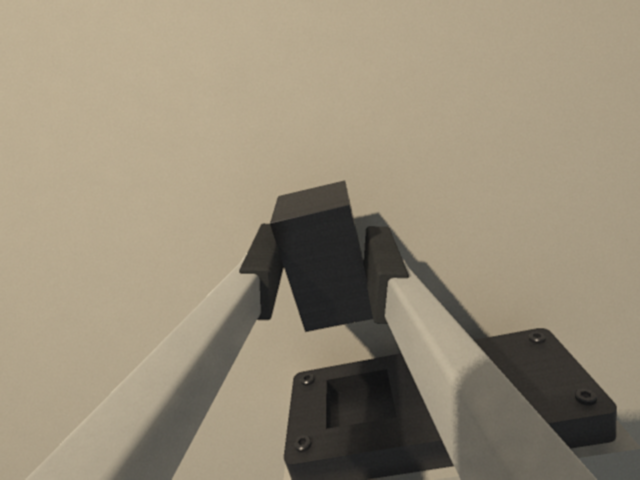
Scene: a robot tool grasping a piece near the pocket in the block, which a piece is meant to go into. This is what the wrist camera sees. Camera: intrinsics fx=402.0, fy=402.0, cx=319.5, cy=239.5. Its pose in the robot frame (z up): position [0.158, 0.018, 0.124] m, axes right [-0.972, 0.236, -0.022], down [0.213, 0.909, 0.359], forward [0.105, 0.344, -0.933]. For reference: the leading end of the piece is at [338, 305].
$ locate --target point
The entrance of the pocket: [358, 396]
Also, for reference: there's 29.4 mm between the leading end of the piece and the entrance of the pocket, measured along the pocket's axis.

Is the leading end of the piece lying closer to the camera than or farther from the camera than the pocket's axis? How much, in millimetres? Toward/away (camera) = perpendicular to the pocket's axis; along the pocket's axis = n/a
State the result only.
6 mm farther
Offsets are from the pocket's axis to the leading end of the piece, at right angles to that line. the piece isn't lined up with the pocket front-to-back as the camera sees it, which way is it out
back, away from the camera
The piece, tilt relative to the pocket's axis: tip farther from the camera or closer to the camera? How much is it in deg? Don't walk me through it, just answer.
4 deg farther
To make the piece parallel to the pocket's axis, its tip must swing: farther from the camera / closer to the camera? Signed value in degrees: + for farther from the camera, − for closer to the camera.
-4
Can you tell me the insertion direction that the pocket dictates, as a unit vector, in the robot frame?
[0.00, 1.00, 0.00]
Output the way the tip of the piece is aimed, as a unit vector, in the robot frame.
[0.00, 1.00, -0.08]
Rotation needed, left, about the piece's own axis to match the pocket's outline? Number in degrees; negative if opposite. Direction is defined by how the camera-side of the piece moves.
0
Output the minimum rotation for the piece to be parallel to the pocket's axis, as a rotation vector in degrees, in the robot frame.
[4, 0, 0]
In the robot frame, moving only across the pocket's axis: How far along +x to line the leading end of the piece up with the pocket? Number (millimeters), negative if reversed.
+1
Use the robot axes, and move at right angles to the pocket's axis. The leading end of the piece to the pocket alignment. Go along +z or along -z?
+z
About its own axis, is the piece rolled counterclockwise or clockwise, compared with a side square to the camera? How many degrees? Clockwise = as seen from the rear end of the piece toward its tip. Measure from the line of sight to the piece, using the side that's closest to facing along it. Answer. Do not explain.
6 deg clockwise
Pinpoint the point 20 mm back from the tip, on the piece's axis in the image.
[322, 246]
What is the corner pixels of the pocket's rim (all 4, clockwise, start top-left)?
[326, 380], [387, 369], [396, 417], [325, 428]
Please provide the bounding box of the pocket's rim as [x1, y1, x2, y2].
[325, 369, 396, 428]
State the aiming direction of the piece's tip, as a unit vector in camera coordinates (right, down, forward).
[0.24, 0.88, 0.42]
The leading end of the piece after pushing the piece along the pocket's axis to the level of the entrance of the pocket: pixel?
[358, 383]
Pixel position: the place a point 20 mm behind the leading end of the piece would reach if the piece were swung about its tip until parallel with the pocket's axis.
[322, 244]
